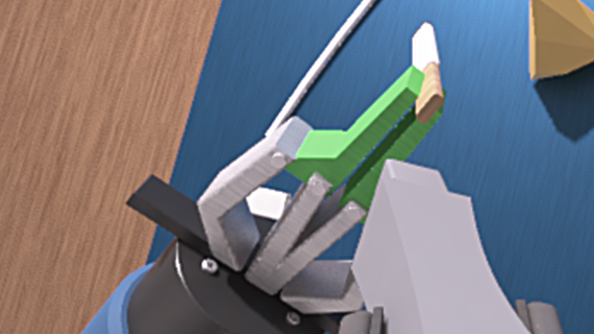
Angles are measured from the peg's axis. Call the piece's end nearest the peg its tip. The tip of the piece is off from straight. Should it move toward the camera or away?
away
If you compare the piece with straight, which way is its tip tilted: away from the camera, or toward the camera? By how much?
Toward the camera, 2 degrees
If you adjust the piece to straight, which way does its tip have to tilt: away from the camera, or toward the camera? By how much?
Away from the camera, 2 degrees
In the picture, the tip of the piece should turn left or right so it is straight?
right
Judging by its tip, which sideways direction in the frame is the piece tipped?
Left
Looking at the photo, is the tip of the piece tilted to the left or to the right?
To the left.
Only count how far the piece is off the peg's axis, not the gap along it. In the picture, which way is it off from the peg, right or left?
left
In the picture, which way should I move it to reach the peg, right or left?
right
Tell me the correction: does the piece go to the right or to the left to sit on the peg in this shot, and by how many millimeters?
To the right, 8 millimeters
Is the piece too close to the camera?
No.
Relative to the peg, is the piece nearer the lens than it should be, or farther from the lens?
Farther
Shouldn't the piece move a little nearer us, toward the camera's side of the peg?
Yes
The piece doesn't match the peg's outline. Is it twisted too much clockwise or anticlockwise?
anticlockwise
